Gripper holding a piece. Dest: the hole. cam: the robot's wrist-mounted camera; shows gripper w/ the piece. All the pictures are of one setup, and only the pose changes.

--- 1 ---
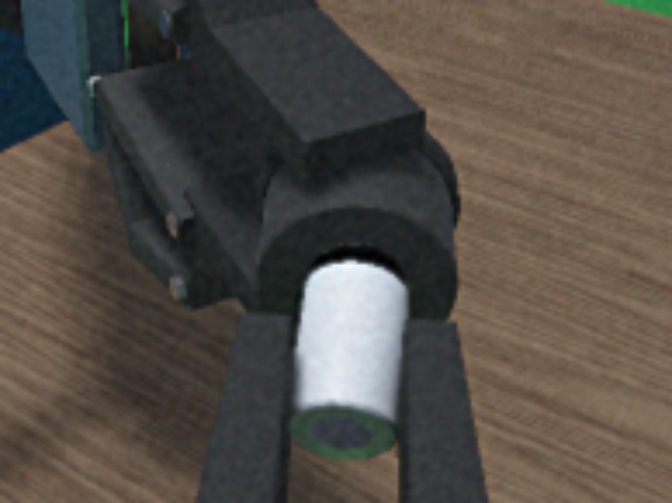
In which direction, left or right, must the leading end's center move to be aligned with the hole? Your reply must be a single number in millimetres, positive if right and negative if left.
0.0
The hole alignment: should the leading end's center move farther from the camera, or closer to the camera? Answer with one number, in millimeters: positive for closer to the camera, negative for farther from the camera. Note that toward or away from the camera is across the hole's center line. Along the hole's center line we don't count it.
-6.2

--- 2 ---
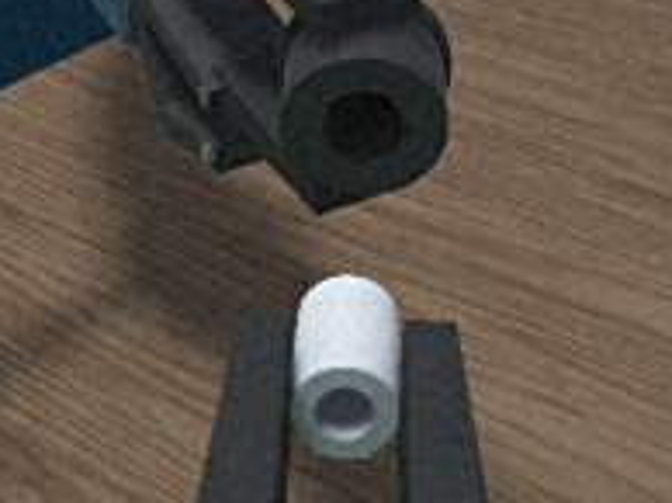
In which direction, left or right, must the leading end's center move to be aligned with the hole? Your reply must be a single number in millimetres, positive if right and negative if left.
1.7
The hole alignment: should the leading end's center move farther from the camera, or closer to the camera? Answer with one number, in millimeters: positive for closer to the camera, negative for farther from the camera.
0.2

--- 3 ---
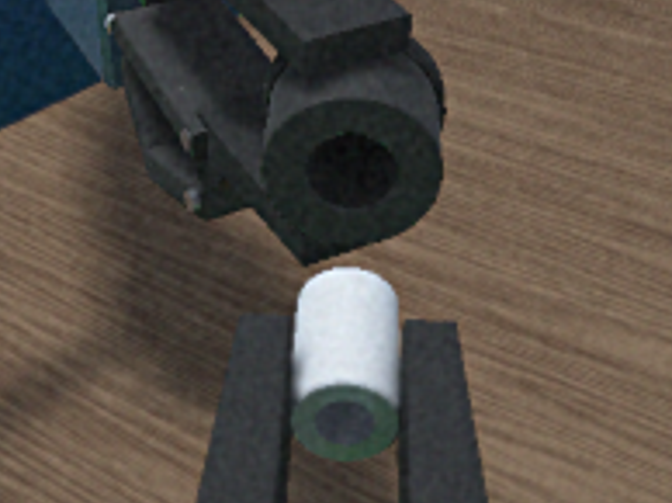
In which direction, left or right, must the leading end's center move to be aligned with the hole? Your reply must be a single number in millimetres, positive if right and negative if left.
0.0
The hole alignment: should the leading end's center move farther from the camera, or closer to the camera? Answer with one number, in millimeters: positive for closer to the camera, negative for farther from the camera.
0.0

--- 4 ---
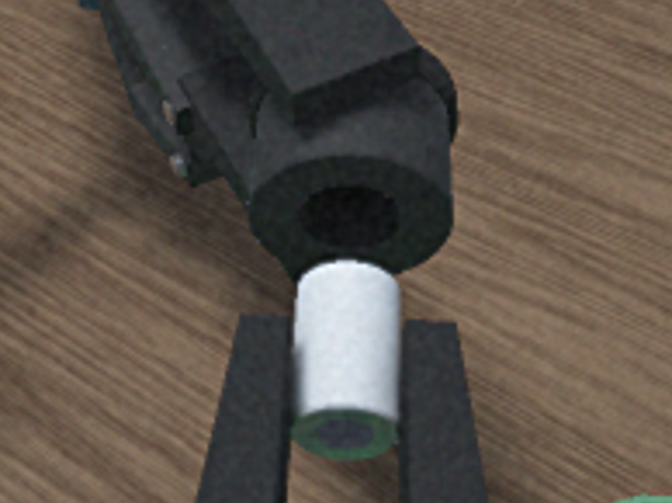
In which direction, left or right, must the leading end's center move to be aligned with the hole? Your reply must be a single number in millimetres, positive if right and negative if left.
0.0
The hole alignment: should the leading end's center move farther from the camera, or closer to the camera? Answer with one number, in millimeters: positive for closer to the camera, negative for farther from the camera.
0.4

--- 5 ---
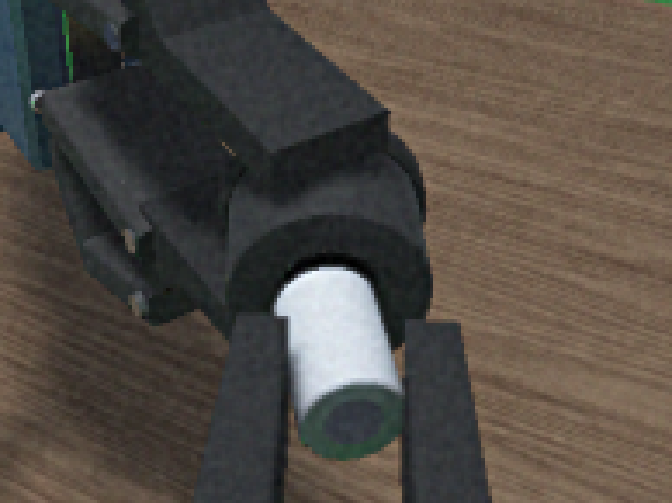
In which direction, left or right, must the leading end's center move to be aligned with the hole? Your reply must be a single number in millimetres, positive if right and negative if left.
0.8
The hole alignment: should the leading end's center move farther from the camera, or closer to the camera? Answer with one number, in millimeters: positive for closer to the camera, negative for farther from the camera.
-2.0

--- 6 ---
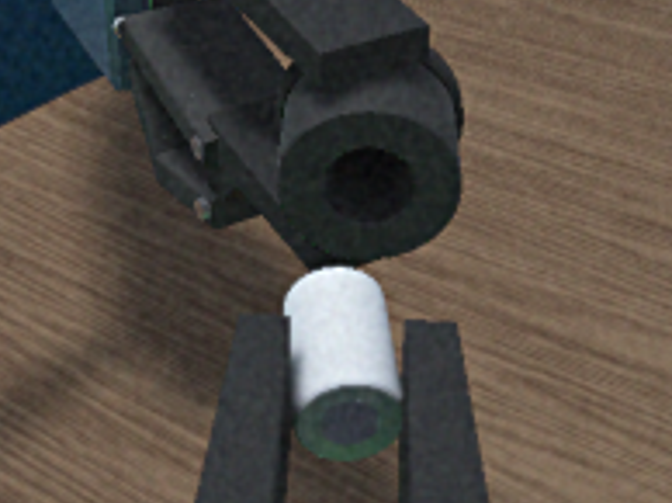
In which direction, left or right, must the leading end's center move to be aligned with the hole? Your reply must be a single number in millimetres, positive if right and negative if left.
4.6
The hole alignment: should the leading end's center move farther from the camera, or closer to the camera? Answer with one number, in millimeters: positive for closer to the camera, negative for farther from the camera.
0.0

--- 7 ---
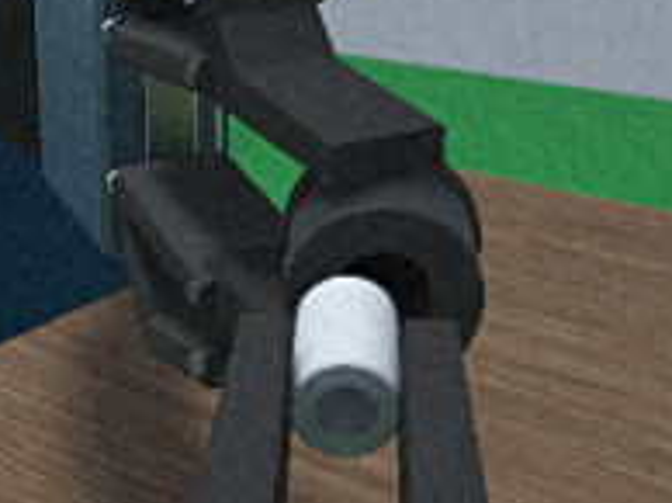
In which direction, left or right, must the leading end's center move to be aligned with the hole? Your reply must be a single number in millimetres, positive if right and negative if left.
5.1
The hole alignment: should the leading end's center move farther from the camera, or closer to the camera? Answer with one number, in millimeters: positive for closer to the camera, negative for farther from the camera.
-1.2

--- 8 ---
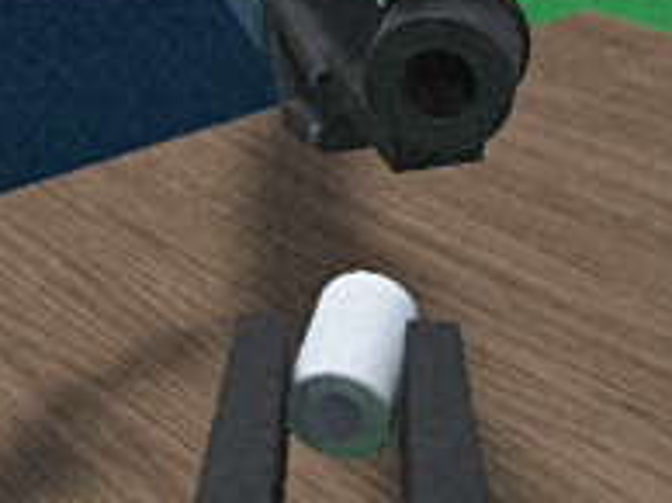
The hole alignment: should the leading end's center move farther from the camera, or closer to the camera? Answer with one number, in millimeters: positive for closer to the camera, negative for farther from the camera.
2.0
